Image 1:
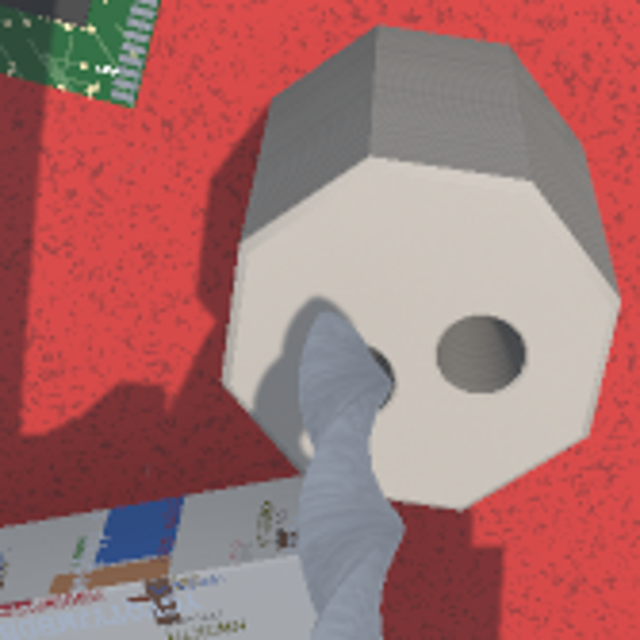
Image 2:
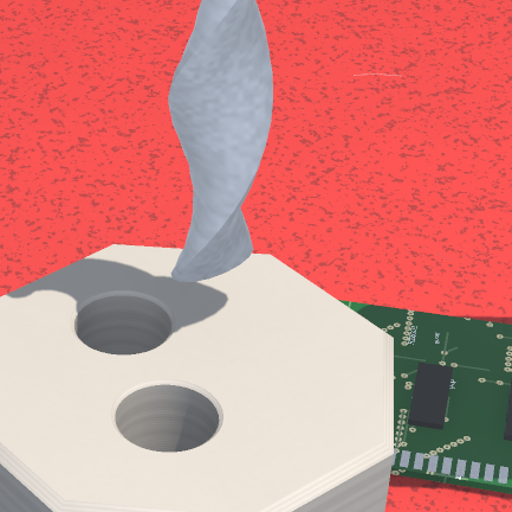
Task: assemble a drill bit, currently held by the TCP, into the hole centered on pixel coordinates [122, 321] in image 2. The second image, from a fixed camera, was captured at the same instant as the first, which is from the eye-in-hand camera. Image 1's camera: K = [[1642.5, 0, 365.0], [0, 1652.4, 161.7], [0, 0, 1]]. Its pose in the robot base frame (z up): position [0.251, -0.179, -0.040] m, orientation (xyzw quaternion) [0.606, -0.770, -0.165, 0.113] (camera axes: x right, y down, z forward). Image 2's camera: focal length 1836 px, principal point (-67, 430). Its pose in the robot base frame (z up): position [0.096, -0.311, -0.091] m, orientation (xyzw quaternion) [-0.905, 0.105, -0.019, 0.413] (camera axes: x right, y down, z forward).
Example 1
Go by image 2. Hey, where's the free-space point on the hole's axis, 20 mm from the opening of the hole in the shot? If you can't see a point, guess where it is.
(125, 179)
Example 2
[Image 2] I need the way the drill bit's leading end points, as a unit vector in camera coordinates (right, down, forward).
[0.07, 0.71, 0.70]
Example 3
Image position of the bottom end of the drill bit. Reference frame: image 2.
(212, 261)
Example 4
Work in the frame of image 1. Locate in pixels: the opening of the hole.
(350, 383)
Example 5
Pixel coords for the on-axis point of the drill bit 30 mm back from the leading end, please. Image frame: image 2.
(223, 36)
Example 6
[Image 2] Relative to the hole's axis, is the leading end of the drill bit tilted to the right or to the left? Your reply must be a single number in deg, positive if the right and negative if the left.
1
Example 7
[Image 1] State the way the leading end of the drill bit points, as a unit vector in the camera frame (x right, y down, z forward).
[-0.03, -0.40, 0.91]
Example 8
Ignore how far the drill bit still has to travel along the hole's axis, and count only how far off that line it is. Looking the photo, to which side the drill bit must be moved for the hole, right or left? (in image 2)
Left
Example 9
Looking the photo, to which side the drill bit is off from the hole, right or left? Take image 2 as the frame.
Right
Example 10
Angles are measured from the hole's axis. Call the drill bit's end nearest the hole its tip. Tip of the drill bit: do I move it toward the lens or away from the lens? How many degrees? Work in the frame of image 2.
Toward the lens, 3°
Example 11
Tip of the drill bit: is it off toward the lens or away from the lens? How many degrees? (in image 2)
Away from the lens, 3°
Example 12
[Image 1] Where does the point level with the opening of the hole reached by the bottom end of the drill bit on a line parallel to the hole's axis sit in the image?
(346, 314)
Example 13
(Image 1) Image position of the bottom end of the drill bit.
(344, 345)
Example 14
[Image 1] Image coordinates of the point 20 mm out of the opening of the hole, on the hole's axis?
(344, 470)
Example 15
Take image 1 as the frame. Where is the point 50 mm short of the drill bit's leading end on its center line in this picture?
(354, 612)
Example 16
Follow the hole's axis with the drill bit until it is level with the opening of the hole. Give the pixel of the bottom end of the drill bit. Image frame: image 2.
(209, 317)
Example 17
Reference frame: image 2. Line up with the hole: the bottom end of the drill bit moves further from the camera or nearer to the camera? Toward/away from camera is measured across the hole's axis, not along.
Nearer
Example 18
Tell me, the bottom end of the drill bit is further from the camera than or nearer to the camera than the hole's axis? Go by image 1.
Nearer
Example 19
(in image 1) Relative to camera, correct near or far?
Far
